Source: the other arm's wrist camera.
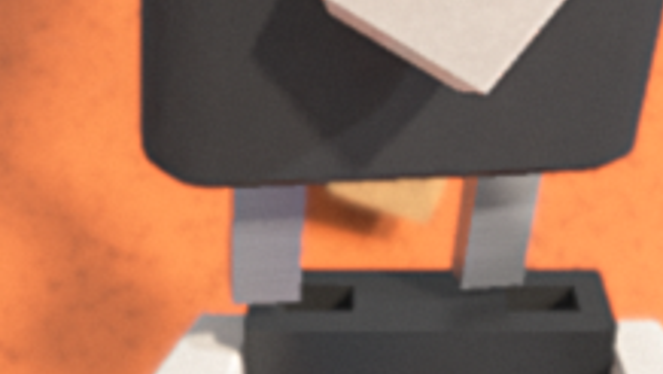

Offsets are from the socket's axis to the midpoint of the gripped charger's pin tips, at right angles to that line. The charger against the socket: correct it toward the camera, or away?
away

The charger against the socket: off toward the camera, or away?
toward the camera

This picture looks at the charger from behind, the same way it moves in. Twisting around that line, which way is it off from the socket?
Counterclockwise.

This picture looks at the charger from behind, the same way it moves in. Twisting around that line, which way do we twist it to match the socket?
Clockwise.

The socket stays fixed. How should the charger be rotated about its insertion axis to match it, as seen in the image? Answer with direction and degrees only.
clockwise 13 degrees

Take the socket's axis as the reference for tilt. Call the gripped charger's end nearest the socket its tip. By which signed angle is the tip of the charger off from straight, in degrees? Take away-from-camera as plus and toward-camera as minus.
+4°

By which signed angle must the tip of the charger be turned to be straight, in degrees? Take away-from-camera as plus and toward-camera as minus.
-4°

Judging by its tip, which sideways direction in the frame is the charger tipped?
Left

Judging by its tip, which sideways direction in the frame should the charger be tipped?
Right

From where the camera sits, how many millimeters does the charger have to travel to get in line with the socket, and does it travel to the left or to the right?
5.2 mm, to the right

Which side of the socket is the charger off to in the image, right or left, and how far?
Left, 5.2 mm
